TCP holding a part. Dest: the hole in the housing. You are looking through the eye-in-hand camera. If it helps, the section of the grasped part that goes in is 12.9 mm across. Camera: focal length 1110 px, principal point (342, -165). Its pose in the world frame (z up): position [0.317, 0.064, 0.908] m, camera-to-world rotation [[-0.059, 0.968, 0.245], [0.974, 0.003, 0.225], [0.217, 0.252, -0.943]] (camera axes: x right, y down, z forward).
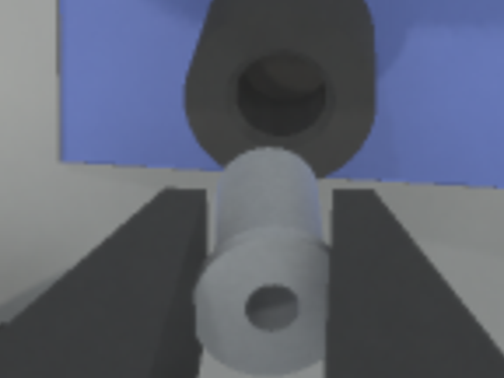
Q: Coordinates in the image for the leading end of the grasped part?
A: (267, 193)
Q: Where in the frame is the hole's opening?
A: (280, 100)
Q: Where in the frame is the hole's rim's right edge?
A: (325, 106)
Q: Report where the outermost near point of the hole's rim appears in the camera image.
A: (286, 58)
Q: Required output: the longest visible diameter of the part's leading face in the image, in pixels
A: 102
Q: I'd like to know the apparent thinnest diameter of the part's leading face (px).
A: 89
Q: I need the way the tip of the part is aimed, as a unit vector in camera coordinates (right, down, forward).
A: [-0.09, -0.25, 0.96]
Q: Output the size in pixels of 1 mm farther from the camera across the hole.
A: 6.1
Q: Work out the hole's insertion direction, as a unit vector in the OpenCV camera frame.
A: [0.01, -0.24, 0.97]
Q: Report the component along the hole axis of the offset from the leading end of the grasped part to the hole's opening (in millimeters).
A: 25.0
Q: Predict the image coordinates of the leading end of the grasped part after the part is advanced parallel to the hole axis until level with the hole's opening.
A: (280, 99)
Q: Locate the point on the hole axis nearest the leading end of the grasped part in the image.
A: (267, 193)
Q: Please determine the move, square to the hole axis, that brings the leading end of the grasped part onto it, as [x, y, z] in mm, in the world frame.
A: [0.0, 0.0, 0.0]
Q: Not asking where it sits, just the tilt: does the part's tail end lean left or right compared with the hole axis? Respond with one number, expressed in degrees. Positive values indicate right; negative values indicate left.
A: 6
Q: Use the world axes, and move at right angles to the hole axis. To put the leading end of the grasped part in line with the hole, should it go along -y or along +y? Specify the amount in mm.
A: 0.0 mm
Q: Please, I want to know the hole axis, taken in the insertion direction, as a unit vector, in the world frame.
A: [0.00, 0.23, -0.97]
